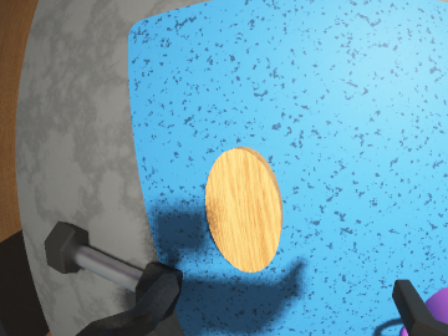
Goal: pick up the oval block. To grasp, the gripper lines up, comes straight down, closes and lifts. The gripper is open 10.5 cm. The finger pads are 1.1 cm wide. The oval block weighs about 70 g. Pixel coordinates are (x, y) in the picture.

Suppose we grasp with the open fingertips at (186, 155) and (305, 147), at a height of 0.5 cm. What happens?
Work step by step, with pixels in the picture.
Way in: clear.
The fingers overlap it by 1.5 cm from their tips.
They meet a corner or a slope.
That's too steep for friction to hold.
Answer: It slips out as the fingers close.
